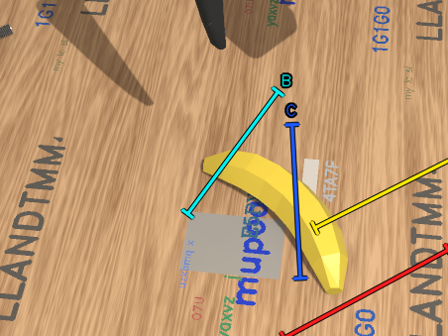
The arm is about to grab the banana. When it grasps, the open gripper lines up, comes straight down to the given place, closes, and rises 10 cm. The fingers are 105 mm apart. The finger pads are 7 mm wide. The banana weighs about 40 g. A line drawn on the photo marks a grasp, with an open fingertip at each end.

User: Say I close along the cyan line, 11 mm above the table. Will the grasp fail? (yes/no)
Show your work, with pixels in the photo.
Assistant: Open fingertips: [187, 213] and [278, 91]
Way in: clear.
The fingers overlap it by 8 mm from their tips.
They meet a corner or a slope.
That's too steep for friction to hold.
Answer: yes
